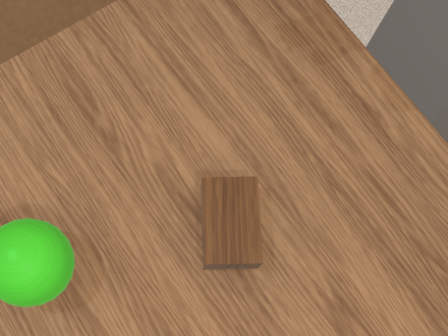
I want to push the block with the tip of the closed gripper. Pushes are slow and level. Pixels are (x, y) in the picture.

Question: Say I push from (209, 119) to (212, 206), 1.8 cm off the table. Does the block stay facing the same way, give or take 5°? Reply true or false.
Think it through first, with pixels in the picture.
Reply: In the picture, it goes mostly down.
The center of mass is at (230, 223).
The push's line passes left of the center of mass.
Pushing down, left of the center of mass, turns it counterclockwise.
Answer: false
